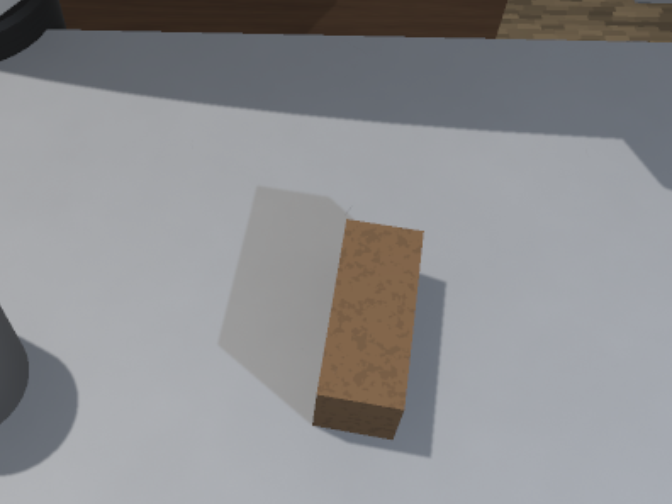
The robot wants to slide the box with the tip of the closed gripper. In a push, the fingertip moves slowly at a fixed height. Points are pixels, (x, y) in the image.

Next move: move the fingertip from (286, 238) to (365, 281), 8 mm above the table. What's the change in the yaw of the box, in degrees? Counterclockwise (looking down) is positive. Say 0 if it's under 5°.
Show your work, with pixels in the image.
In the image, it goes mostly right.
The center of mass is at (369, 326). Projected to the push's height, it's at (367, 335).
The push's line passes above the center of mass.
Pushing right, above the center of mass, turns it clockwise.
Answer: -26
